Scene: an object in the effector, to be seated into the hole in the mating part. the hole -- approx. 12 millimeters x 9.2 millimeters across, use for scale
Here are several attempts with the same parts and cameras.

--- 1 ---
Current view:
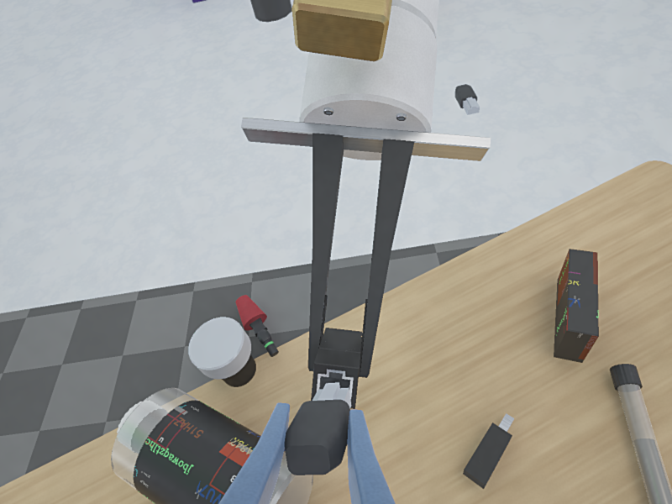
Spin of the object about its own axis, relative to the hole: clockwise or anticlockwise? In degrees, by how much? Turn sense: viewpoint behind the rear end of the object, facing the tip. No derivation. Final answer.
13° anticlockwise
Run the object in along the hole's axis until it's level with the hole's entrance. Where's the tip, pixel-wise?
(337, 382)
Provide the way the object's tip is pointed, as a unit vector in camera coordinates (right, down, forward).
[0.19, -0.12, 0.98]
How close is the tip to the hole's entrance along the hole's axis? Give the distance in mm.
12.4 mm

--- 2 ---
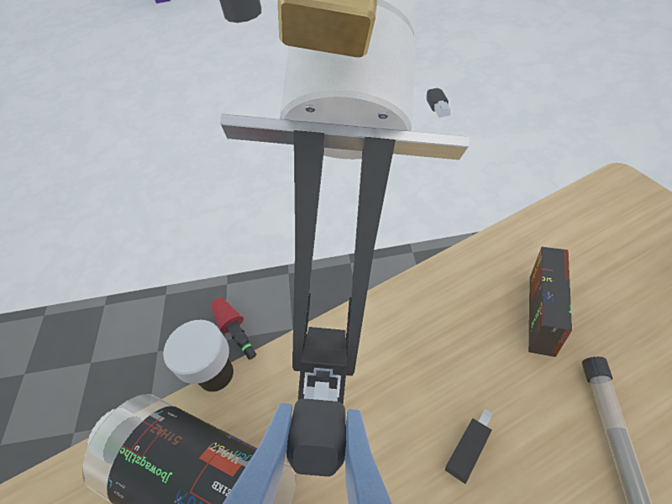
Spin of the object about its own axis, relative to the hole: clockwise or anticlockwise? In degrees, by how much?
0°
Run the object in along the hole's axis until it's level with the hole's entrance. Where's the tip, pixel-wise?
(322, 384)
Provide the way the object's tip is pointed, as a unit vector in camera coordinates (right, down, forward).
[0.01, -0.13, 0.99]
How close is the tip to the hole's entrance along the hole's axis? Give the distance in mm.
9.9 mm

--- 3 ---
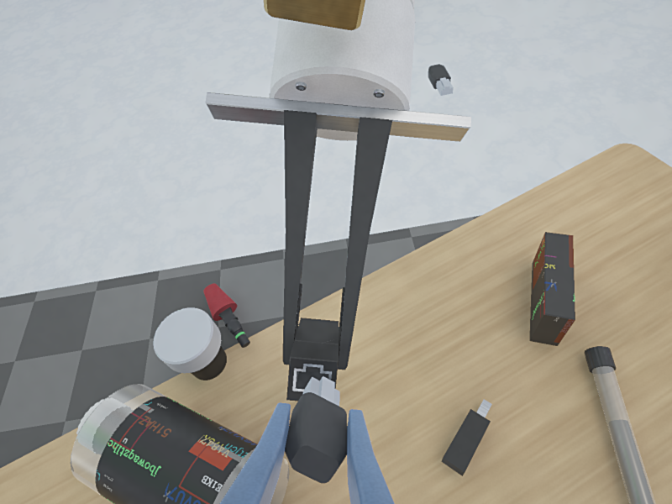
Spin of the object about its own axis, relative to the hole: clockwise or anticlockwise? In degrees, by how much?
24° clockwise
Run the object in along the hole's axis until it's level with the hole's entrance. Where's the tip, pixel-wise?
(321, 388)
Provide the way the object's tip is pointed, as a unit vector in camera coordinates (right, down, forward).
[0.02, -0.21, 0.98]
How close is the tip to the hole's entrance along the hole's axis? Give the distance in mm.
2.2 mm

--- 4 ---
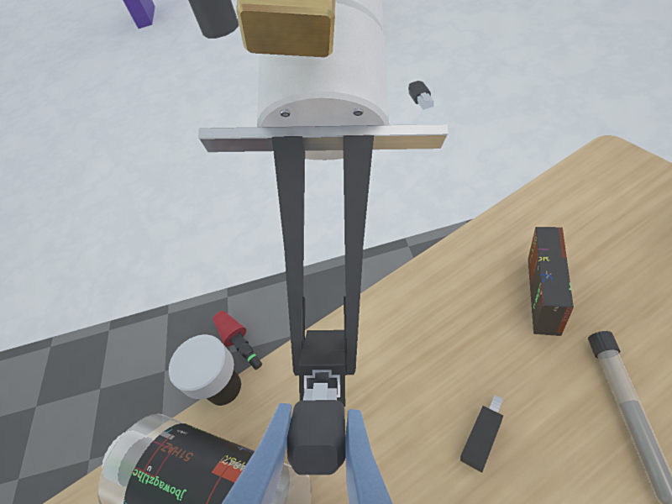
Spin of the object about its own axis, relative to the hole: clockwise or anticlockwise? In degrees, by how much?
0°
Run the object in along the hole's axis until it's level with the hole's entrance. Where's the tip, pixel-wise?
(322, 386)
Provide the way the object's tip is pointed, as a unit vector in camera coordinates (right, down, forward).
[0.01, -0.11, 0.99]
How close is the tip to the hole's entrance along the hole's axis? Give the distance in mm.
9.3 mm
